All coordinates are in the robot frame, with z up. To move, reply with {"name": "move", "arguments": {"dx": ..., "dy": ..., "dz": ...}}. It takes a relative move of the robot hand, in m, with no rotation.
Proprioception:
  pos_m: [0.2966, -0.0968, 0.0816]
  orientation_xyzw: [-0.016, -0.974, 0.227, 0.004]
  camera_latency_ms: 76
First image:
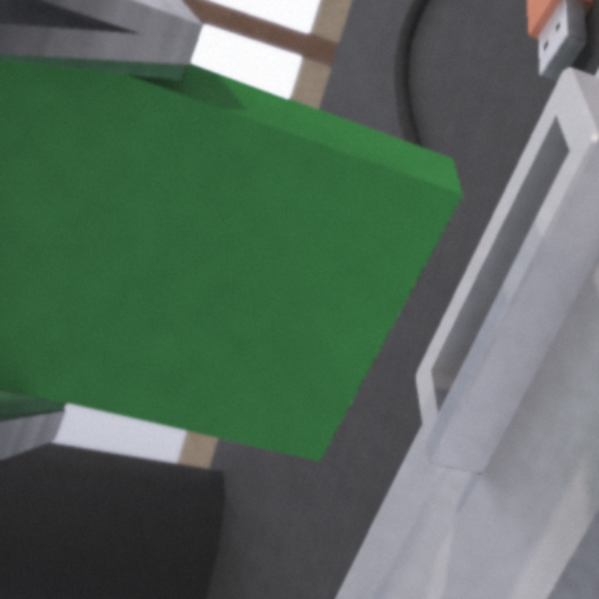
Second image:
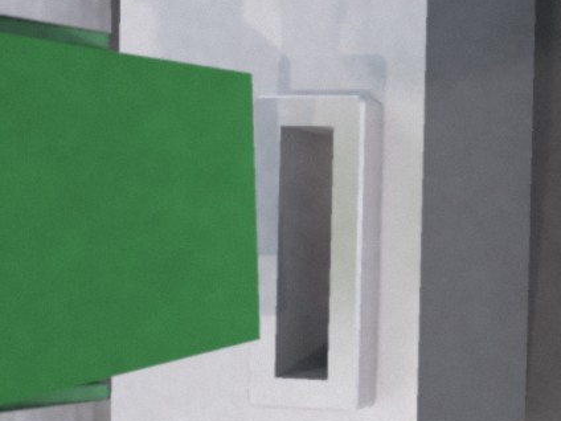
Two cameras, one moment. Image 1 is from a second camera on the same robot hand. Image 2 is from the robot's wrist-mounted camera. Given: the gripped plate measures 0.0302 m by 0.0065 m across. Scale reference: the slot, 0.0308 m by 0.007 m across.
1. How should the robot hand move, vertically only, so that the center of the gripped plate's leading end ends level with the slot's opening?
{"name": "move", "arguments": {"dx": 0.0000, "dy": 0.0000, "dz": -0.0090}}
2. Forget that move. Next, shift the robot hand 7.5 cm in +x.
{"name": "move", "arguments": {"dx": 0.0750, "dy": 0.0000, "dz": 0.0000}}
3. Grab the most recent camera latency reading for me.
76 ms
